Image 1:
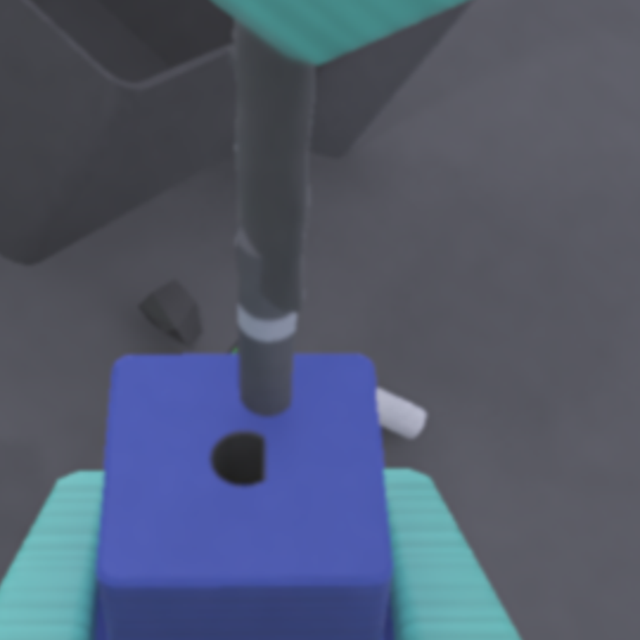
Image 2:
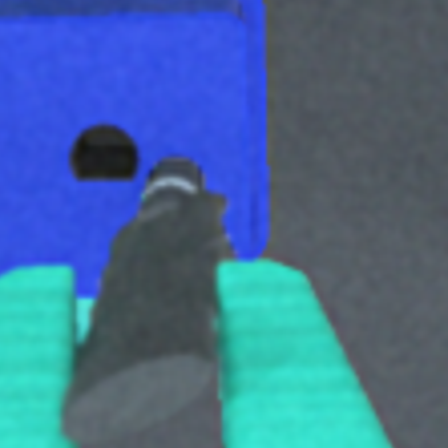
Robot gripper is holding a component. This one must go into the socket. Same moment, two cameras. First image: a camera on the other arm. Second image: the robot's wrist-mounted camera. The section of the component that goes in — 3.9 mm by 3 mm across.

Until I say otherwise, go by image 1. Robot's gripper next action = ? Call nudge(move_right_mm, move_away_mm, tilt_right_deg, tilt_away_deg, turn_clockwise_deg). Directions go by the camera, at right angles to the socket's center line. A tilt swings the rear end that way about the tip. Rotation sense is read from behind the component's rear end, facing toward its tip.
nudge(-1.5, -4.6, 0, 1, 24)
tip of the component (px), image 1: (267, 395)
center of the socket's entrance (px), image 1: (244, 458)
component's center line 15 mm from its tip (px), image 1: (269, 243)
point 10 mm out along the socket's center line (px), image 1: (243, 362)
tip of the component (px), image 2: (176, 184)
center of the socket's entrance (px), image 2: (104, 158)
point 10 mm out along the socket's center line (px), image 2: (95, 188)
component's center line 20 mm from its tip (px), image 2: (163, 252)
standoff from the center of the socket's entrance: 1 mm
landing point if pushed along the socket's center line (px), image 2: (176, 182)
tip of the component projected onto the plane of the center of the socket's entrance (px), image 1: (267, 402)
